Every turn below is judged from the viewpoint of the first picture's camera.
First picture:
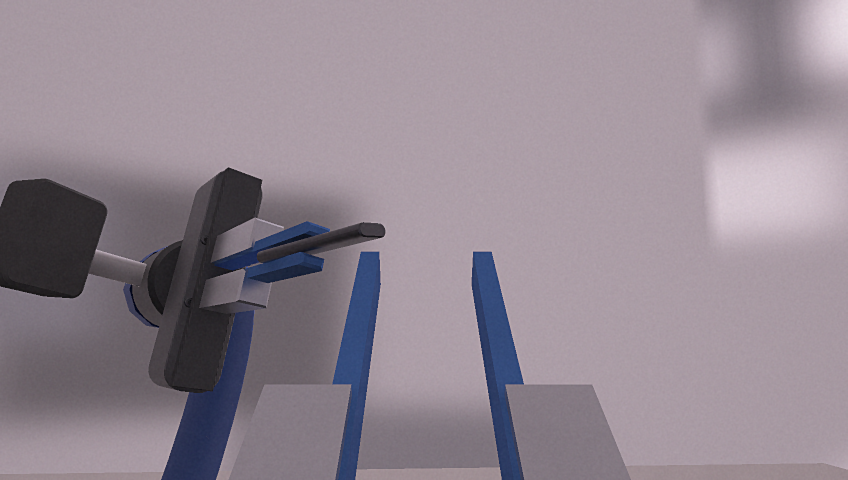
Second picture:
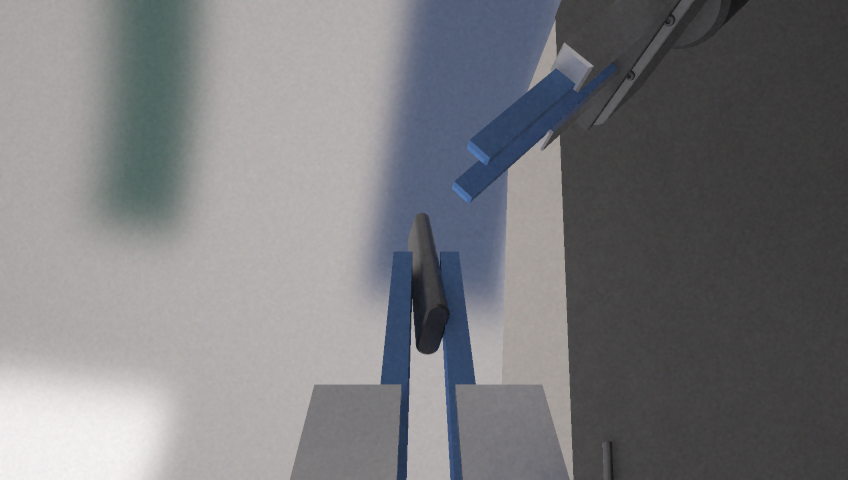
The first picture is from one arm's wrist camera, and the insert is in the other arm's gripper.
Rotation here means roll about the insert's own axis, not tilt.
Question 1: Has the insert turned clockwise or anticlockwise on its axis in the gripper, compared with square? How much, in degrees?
Anticlockwise, 16.0°
